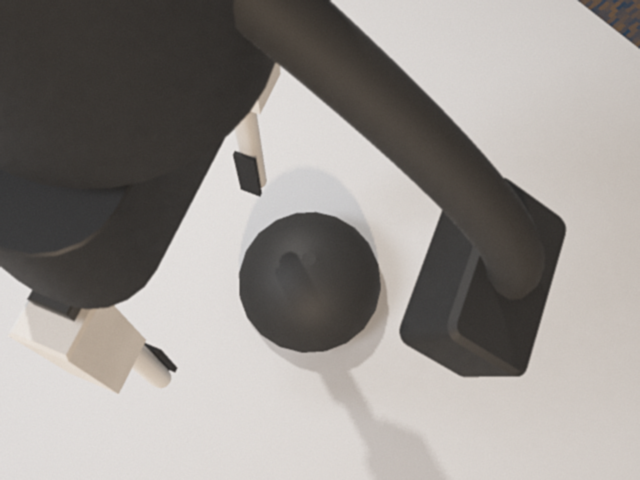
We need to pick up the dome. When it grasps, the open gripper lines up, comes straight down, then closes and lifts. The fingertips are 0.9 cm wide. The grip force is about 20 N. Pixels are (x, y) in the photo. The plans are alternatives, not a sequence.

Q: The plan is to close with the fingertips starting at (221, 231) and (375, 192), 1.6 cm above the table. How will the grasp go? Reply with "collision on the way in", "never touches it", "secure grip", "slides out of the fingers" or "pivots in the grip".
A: slides out of the fingers

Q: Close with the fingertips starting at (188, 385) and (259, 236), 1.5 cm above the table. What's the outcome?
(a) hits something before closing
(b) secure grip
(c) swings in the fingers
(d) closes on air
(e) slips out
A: a

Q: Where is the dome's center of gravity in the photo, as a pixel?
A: (309, 274)
